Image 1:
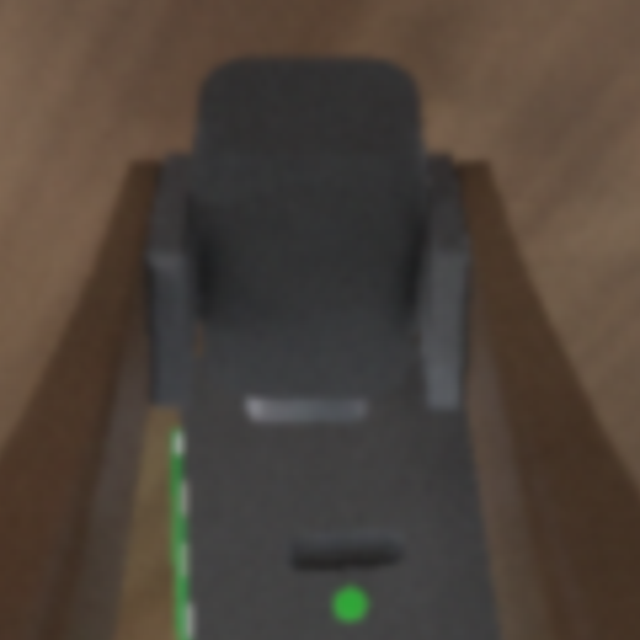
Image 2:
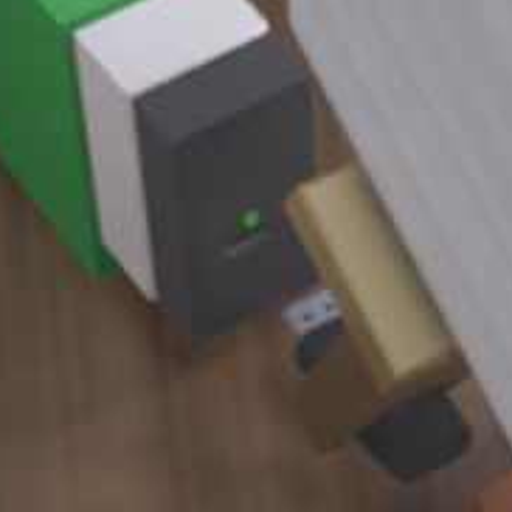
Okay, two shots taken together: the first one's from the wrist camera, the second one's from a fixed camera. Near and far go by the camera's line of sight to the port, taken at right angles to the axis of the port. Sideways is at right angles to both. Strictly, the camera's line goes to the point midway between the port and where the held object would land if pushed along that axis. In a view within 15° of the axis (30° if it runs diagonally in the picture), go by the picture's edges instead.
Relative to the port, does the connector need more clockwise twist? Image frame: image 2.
No.
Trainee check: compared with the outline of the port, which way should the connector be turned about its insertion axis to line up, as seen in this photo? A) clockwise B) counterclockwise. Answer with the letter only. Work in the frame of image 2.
B
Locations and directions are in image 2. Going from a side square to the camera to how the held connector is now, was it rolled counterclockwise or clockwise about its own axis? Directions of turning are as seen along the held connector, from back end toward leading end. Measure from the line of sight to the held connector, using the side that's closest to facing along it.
Clockwise
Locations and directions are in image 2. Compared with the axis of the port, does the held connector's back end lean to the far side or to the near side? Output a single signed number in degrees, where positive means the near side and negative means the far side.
0
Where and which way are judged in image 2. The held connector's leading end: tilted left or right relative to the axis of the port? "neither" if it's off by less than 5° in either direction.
neither
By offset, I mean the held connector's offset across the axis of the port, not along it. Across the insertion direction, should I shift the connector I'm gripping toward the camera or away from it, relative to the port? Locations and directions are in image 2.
I should shift it toward the camera.
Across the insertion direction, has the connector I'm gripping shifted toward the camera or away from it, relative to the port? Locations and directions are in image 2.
It has shifted away from the camera.
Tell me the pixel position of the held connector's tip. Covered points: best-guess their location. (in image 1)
x=307, y=406
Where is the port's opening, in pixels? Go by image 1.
x=344, y=550
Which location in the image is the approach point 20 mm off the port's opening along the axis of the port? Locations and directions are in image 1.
x=349, y=405
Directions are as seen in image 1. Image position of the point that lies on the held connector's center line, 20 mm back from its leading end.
x=308, y=236
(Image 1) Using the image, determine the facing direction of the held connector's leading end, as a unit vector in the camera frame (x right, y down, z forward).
[0.00, 0.58, 0.81]
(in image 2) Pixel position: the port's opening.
x=252, y=238
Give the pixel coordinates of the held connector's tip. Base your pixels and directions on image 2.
x=305, y=303
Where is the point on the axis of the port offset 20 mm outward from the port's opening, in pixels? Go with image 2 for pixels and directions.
x=328, y=327
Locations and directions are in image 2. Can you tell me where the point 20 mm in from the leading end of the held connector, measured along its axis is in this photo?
x=383, y=395
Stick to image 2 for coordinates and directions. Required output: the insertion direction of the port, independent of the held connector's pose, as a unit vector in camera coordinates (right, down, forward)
[-0.55, -0.53, 0.65]
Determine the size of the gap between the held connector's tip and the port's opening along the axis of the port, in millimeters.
10.3
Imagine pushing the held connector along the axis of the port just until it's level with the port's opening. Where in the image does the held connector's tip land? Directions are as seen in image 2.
x=267, y=258
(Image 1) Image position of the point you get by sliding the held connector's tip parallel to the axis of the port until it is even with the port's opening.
x=307, y=479
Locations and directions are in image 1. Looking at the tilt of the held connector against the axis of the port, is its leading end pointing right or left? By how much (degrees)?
0°
